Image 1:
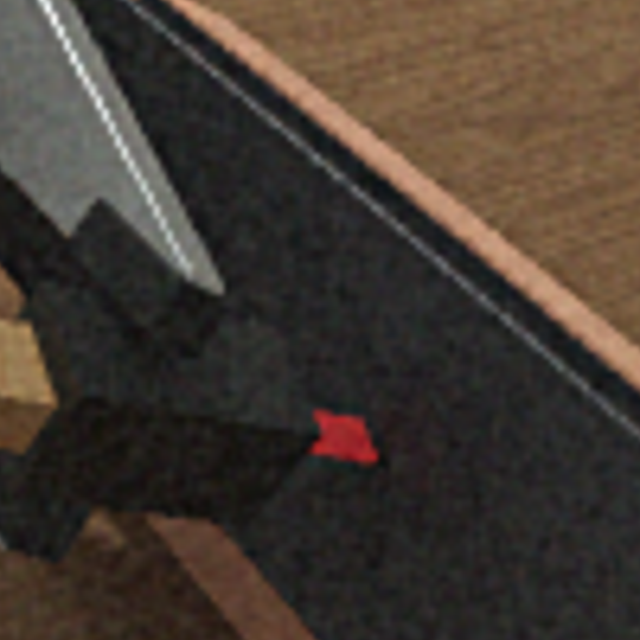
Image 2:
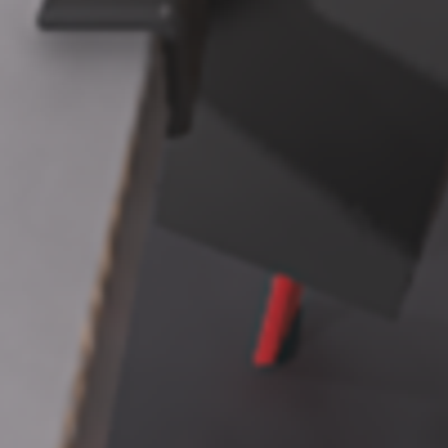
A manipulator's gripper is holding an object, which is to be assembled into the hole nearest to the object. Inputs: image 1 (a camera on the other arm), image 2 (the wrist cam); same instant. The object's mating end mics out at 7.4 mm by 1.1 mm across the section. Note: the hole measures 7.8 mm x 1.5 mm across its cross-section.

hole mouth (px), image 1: (372, 454)
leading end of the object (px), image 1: (367, 443)
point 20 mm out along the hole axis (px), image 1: (263, 421)
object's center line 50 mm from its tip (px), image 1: (33, 389)
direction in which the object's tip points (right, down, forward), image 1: [0.81, 0.14, 0.56]
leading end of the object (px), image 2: (279, 330)
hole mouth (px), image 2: (289, 322)
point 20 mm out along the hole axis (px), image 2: (298, 130)
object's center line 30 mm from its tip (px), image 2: (351, 51)
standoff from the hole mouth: 0.05 cm
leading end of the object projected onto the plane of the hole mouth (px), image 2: (279, 334)
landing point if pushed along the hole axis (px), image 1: (370, 444)
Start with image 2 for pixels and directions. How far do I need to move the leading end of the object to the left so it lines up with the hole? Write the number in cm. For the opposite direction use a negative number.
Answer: -0.08
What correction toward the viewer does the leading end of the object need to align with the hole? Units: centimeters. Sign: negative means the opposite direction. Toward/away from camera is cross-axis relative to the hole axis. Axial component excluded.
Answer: -0.12
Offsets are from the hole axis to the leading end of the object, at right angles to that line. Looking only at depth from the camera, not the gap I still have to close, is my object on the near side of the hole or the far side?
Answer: It's on the near side.
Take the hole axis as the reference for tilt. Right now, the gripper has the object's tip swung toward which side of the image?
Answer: Left
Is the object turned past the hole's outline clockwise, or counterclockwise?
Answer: clockwise
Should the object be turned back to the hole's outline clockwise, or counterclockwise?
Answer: counterclockwise
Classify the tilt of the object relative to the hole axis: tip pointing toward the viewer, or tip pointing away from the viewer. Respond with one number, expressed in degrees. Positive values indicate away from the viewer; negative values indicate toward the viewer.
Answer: 4
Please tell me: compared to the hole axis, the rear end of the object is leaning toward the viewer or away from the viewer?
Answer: toward
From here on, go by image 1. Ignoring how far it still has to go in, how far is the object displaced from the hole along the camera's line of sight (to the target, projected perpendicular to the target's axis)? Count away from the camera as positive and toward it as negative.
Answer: +0.9 mm
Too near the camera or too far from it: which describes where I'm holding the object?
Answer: Too far from it.
